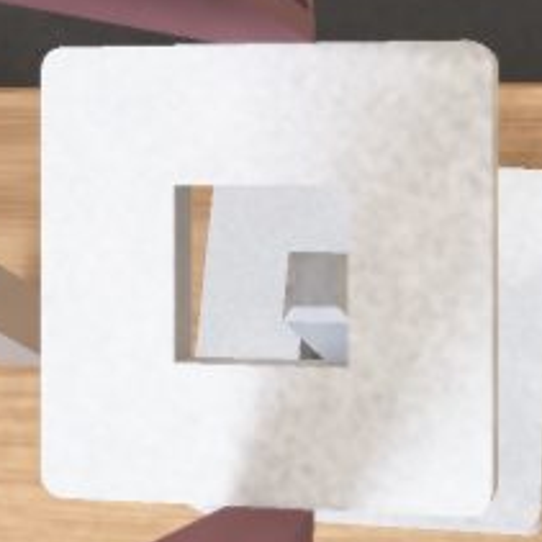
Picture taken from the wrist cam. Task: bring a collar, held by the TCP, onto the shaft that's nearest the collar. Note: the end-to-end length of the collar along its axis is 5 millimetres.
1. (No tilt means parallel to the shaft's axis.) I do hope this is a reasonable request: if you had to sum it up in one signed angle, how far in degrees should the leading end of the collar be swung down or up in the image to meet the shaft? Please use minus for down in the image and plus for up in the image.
-18.2°
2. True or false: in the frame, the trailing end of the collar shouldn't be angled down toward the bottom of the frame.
True
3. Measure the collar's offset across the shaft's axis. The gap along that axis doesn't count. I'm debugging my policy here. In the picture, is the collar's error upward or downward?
Downward
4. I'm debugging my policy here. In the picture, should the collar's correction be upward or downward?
Upward
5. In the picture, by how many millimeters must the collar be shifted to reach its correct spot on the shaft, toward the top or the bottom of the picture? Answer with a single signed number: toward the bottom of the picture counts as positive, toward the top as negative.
-3.2 mm
